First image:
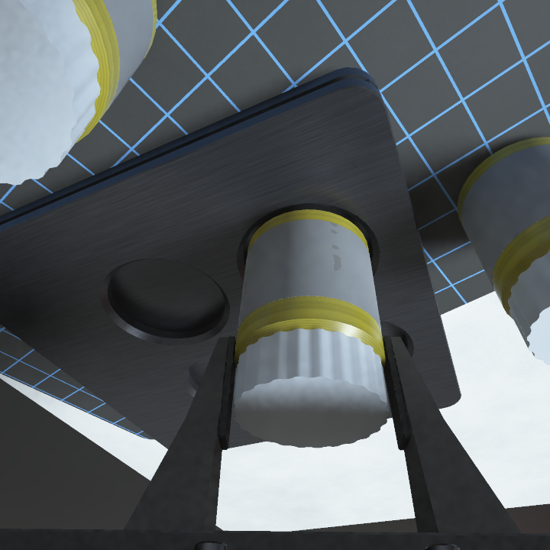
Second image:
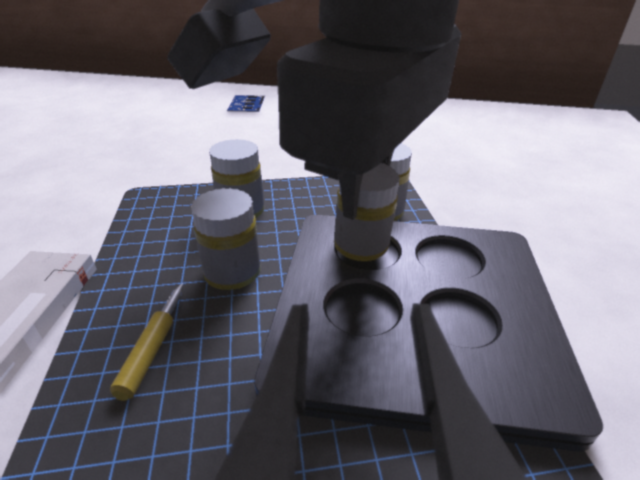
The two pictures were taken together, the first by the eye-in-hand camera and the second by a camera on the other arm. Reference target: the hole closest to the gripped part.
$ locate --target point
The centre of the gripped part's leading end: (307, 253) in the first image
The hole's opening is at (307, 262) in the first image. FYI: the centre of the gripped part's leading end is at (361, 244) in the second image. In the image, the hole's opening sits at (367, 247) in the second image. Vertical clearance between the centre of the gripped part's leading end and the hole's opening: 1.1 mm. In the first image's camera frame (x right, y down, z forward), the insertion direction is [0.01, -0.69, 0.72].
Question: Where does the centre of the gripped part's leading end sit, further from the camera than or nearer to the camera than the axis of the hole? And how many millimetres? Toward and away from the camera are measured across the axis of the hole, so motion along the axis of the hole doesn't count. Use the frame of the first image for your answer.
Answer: Nearer, 5.2 mm

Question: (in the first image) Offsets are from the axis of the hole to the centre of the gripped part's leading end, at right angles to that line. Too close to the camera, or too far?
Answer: Too close.

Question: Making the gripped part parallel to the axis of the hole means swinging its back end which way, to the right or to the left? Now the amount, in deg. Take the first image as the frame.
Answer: Right, 2°

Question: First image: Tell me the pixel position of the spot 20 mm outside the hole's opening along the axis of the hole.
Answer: (310, 307)

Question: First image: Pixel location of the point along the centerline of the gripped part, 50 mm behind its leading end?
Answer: (309, 396)

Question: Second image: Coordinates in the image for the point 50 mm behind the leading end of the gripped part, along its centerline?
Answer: (368, 182)

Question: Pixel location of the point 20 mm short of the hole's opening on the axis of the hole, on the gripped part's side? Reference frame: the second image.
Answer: (370, 223)

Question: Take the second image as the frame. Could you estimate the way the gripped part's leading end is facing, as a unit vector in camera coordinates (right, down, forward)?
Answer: [-0.05, 0.76, 0.64]

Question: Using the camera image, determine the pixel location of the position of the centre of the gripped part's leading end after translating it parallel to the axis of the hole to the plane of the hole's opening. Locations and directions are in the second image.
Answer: (360, 245)

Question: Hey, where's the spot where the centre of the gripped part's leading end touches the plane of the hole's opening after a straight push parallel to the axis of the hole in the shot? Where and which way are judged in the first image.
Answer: (307, 250)
